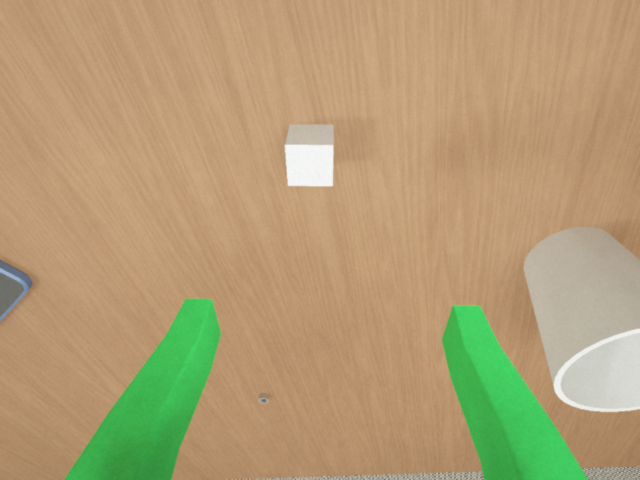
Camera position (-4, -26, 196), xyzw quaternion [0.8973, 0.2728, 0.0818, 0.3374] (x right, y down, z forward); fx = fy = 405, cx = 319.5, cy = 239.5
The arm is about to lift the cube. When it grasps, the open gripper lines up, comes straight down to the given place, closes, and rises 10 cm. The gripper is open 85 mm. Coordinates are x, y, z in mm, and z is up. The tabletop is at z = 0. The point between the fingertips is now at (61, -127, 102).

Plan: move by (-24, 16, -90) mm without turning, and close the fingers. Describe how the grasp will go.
It's held firmly, and lifts cleanly.
